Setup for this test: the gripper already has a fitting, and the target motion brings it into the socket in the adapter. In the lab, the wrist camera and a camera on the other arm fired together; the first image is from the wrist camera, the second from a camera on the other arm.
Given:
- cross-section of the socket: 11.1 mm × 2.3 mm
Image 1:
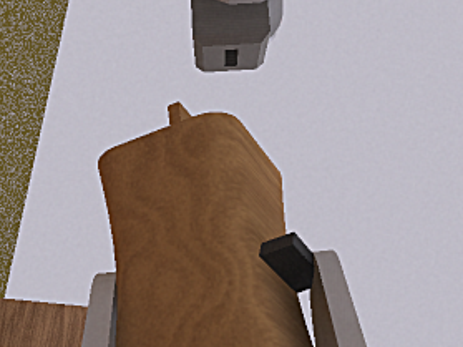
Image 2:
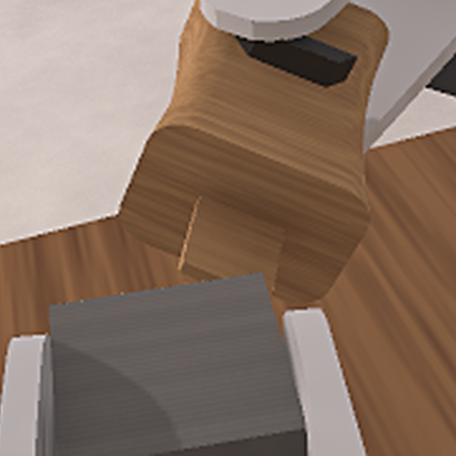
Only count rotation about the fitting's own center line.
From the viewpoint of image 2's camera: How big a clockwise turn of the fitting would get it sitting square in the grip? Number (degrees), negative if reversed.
-21
